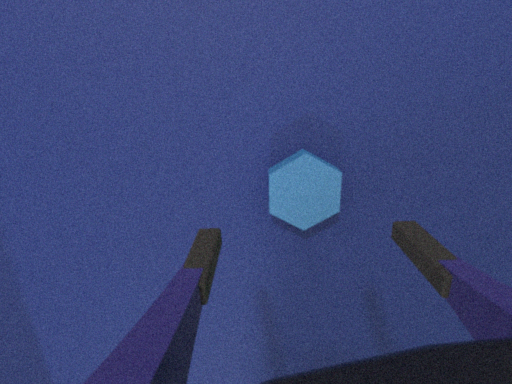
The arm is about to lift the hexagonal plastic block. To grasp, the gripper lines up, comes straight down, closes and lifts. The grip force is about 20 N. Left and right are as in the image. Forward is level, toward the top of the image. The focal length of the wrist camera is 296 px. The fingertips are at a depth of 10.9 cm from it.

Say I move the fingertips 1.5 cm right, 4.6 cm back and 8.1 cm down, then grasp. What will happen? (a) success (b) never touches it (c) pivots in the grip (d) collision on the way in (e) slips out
b
